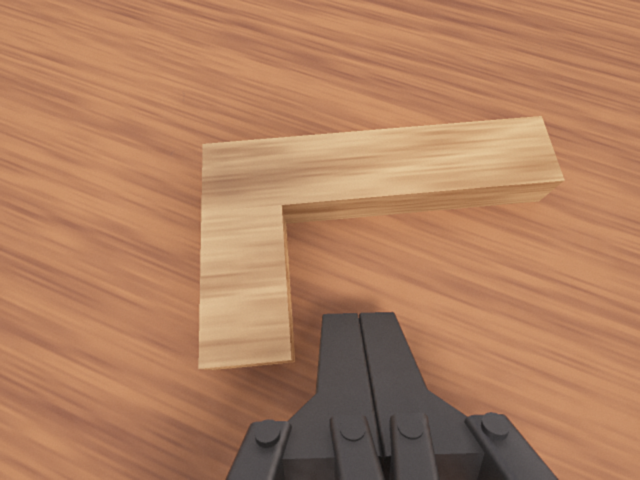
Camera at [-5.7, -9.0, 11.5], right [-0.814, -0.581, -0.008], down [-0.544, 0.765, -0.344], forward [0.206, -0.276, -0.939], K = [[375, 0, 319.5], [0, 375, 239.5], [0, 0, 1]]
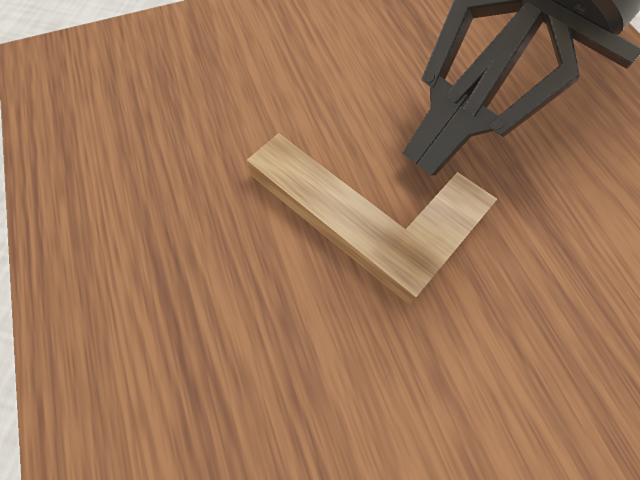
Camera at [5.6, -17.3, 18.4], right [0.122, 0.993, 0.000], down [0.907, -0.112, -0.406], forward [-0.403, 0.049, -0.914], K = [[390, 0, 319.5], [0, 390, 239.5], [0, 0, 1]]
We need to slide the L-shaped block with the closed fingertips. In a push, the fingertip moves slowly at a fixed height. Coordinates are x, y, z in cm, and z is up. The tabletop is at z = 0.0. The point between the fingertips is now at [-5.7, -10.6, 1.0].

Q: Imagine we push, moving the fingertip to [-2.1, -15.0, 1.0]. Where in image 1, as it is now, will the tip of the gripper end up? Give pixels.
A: [338, 151]

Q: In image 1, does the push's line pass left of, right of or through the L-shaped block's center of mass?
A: Through it

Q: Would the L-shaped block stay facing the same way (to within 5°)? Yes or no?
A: Yes

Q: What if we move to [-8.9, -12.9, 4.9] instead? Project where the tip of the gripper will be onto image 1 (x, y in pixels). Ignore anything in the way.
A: [594, 299]

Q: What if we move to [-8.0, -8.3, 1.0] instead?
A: [381, 462]

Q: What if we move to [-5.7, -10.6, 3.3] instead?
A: [367, 316]
